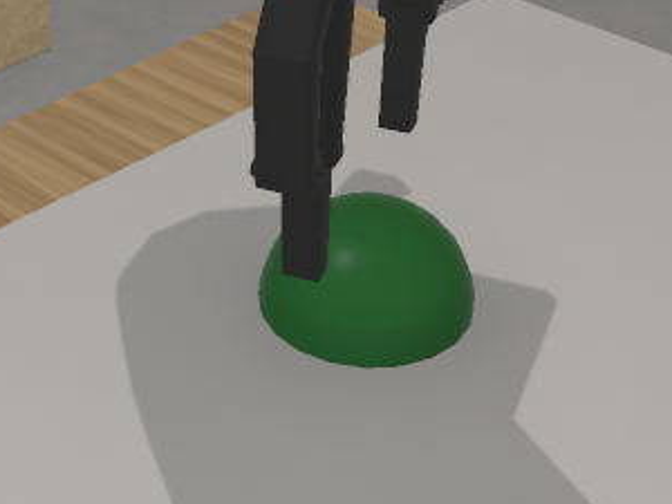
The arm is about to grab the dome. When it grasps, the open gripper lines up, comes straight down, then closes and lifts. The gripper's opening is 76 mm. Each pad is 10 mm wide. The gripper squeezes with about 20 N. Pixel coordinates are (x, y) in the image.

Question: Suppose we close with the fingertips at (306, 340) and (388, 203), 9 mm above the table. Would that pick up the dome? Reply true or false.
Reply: true
